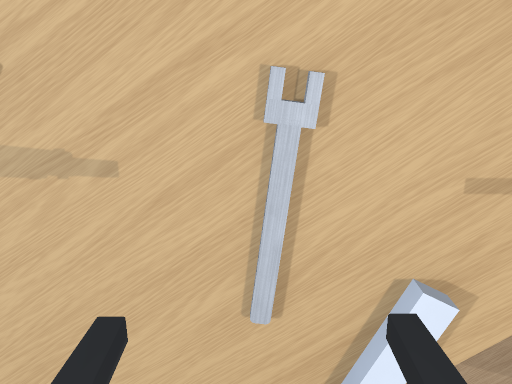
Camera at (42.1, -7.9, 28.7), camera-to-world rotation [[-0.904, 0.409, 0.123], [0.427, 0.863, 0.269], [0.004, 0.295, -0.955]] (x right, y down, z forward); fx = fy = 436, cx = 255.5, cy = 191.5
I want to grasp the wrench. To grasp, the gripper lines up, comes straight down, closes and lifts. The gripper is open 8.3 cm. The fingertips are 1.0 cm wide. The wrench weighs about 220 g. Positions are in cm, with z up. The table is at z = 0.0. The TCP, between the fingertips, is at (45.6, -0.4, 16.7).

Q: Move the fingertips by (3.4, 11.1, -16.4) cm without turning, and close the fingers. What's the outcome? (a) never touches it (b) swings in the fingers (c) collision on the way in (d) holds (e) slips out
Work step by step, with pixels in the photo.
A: Open fingertips: (223, 331) and (332, 330)
Their height above the table: 0.3 cm
Way in: clear.
Between the pads: nothing. They close 0.5 cm to the side of it.
Answer: a

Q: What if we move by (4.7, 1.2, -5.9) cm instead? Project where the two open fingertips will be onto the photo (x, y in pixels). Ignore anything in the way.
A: (87, 312) and (264, 310)

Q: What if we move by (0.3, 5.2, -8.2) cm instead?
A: (215, 316) and (371, 314)

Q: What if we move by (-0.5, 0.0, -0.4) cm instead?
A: (142, 316) and (396, 314)

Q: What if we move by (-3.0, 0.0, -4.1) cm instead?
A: (220, 240) and (427, 238)

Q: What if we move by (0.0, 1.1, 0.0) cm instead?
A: (143, 355) and (398, 352)

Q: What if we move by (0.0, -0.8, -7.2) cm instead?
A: (161, 225) and (336, 224)
